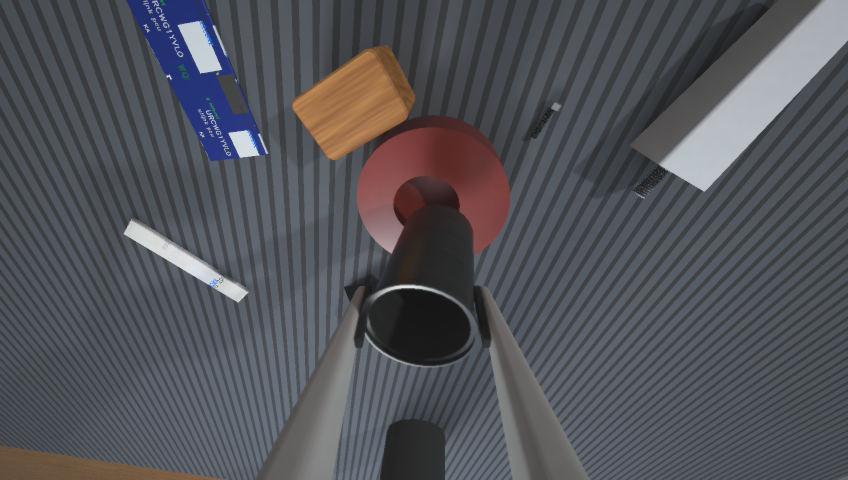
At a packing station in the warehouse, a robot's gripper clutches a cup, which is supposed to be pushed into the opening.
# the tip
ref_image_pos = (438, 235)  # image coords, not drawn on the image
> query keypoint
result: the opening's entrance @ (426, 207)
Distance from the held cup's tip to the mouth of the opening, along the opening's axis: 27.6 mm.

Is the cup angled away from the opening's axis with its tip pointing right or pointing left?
right
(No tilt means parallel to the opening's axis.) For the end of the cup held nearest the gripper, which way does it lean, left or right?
left
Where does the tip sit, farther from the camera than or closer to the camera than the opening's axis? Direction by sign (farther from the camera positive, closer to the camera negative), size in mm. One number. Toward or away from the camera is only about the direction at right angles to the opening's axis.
0
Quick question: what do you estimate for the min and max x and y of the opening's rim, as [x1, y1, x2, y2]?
[393, 176, 459, 234]
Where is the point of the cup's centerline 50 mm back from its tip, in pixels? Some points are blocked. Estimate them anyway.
(421, 313)
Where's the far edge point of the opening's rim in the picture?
(424, 234)
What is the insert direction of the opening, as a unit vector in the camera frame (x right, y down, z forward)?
[0.06, -0.56, 0.83]
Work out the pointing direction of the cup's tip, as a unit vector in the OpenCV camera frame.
[0.15, -0.55, 0.82]
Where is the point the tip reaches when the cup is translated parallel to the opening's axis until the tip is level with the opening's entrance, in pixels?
(439, 208)
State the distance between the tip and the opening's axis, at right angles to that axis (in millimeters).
7 mm
